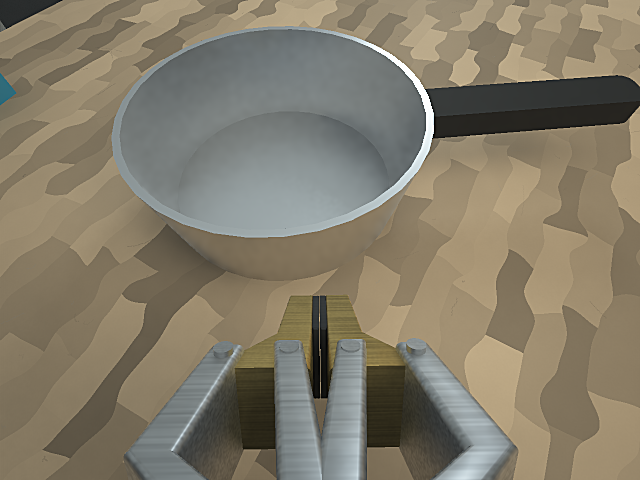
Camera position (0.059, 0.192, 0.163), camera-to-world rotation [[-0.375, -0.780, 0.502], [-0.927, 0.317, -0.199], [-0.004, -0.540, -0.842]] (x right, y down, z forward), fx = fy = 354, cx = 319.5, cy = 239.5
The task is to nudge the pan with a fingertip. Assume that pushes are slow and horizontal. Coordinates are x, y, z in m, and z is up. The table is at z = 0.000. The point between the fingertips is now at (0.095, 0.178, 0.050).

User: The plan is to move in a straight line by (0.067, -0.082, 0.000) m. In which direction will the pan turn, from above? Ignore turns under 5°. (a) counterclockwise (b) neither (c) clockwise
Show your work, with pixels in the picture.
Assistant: The push goes from (319, 327) to (428, 133).
In the picture, it goes mostly up.
The center of mass is at (294, 158). Projected to the push's height, it's at (290, 113).
The push's line passes right of the center of mass.
Pushing up, right of the center of mass, turns it counterclockwise.
Answer: a
